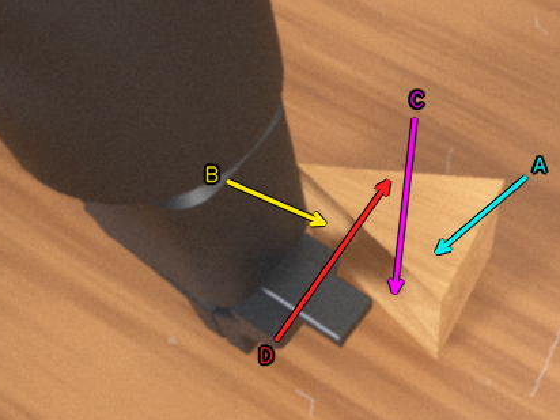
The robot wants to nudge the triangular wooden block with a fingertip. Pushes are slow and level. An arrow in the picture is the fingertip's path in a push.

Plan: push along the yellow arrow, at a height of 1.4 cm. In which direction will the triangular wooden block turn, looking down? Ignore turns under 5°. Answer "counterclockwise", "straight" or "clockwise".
straight
